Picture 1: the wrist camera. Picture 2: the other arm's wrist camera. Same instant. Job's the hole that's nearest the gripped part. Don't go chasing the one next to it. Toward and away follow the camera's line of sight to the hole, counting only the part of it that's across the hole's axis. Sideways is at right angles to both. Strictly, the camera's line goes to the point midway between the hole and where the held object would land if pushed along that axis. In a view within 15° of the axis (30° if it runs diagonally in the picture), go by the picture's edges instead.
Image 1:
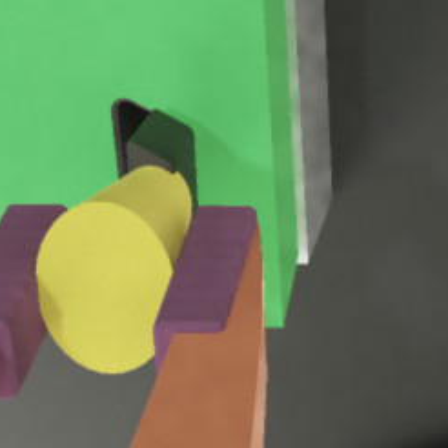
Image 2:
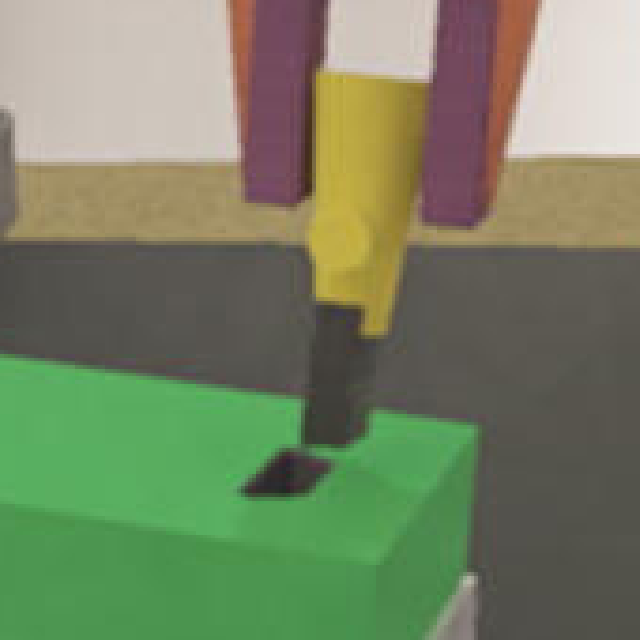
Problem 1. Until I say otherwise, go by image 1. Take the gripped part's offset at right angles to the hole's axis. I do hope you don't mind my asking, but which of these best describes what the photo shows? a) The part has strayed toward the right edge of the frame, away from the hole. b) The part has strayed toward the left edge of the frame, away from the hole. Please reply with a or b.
a
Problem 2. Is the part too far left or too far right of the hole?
right
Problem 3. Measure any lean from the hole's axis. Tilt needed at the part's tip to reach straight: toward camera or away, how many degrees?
Toward, 8°
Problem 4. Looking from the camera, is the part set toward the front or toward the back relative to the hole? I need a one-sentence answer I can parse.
It is set toward the front.
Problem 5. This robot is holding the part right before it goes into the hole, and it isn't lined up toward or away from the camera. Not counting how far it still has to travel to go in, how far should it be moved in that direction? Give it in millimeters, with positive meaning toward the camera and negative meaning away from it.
-3.0 mm
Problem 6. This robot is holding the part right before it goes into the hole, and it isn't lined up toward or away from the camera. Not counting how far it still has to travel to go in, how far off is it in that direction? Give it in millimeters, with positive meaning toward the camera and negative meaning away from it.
+3.0 mm
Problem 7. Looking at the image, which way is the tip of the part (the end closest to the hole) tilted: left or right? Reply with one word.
right
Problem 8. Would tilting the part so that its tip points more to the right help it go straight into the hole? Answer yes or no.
no
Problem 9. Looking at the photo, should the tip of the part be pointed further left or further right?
It should be pointed further left.
